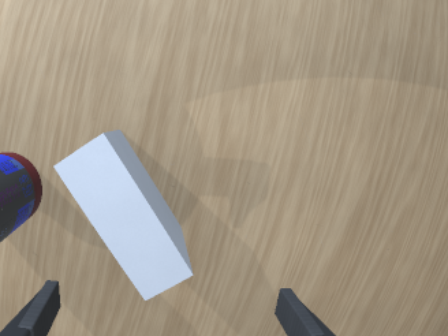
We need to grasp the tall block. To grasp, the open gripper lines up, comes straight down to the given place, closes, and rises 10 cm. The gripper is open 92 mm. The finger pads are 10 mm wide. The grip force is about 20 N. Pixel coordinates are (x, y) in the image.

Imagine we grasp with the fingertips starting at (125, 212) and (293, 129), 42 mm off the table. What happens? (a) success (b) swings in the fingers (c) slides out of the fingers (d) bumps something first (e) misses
d
